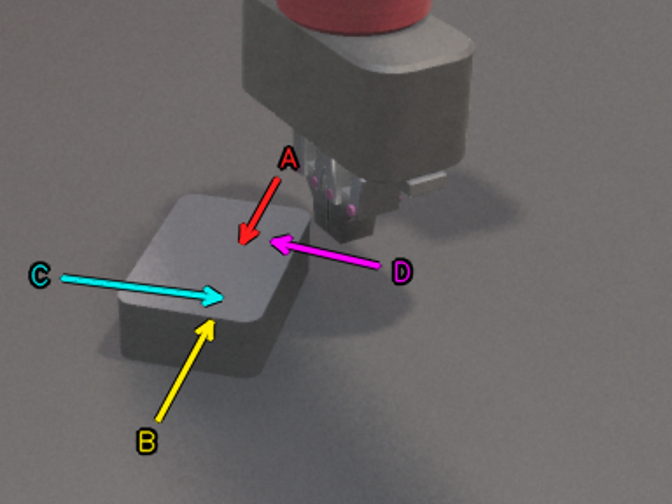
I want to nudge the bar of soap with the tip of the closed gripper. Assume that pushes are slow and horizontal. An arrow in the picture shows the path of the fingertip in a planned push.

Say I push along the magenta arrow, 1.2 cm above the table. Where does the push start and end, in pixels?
From (377, 265) to (274, 241)

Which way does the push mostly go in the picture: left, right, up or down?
left

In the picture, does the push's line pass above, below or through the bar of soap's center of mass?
Above it

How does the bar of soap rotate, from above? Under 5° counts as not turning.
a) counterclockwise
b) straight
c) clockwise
a
